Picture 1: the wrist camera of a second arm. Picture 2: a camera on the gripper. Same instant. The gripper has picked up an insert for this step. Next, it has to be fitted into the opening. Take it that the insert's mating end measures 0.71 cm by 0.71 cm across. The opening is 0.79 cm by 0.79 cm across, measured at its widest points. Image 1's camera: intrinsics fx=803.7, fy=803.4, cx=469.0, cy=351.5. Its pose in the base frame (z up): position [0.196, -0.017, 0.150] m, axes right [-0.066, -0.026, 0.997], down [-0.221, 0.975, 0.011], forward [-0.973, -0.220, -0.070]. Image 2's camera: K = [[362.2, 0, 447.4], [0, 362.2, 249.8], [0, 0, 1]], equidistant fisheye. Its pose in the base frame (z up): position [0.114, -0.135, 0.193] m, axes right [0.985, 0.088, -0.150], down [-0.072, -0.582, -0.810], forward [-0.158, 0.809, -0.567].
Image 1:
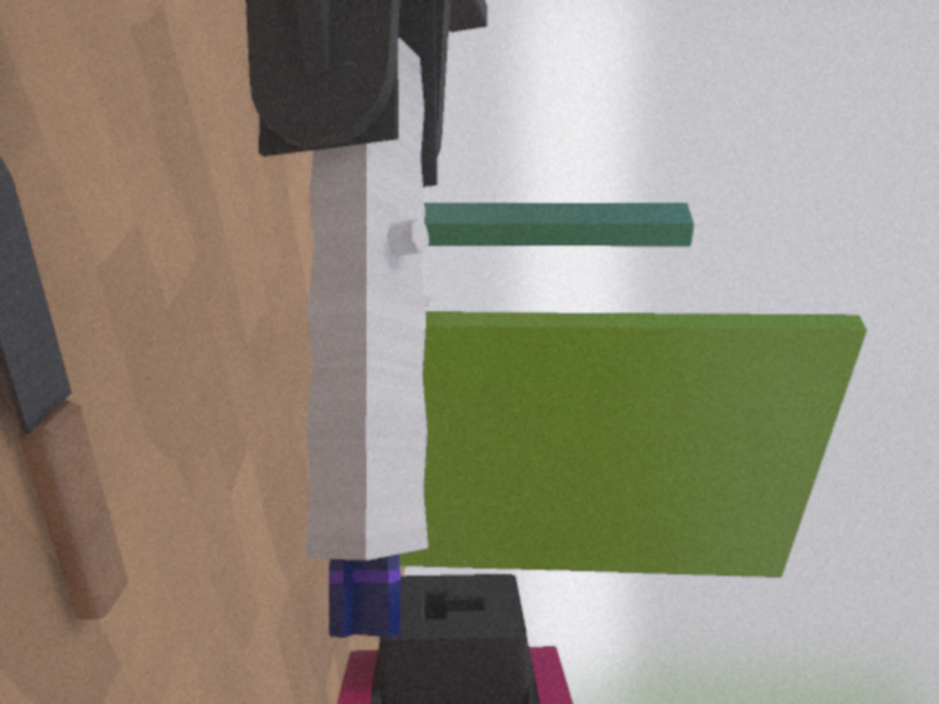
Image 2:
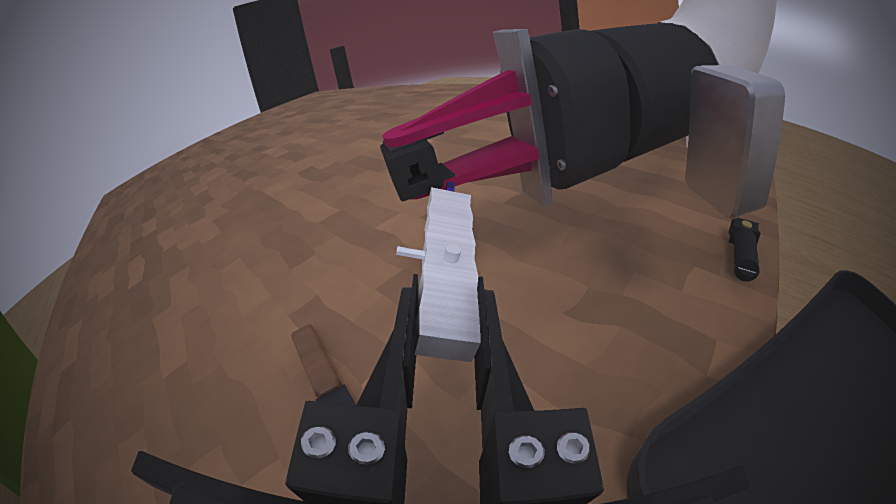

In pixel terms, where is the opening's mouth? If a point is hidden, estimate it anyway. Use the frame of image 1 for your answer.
(453, 603)
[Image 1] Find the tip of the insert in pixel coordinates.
(369, 633)
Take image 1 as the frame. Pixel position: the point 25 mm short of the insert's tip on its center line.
(369, 428)
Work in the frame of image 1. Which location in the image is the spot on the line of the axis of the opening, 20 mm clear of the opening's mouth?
(451, 461)
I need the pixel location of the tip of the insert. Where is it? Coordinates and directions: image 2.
(449, 189)
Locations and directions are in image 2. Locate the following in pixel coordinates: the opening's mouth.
(416, 174)
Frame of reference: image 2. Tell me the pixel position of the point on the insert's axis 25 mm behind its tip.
(448, 223)
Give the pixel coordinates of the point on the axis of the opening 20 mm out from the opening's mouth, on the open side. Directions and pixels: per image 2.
(429, 194)
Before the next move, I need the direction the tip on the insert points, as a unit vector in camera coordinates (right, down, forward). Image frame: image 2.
[0.01, -0.61, 0.80]
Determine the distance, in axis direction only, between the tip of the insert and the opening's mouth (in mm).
1.5
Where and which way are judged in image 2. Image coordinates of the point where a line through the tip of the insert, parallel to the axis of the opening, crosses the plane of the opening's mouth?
(447, 187)
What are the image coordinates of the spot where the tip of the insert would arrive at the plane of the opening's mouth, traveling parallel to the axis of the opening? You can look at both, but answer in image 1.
(369, 645)
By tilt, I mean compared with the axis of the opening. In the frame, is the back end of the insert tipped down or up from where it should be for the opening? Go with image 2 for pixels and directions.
down
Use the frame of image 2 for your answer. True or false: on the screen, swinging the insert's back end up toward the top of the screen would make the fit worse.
False
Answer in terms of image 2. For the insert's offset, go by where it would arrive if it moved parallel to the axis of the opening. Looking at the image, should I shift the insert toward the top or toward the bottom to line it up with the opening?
Shift it toward the top of the image.
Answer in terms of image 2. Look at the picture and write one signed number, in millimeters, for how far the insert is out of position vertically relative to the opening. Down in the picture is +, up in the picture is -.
+7.4 mm
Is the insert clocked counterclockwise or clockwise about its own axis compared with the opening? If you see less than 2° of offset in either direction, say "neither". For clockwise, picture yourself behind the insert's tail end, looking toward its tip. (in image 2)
Clockwise
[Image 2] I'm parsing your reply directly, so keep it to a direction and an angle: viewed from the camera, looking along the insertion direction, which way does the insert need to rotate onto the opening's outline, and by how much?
counterclockwise 26°
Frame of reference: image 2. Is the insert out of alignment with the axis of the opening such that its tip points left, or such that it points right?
Right
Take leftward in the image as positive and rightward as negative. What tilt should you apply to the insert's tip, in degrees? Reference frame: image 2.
17°
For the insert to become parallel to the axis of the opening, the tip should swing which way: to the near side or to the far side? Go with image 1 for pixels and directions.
Far side
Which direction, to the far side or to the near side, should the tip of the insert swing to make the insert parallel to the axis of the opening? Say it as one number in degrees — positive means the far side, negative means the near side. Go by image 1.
18
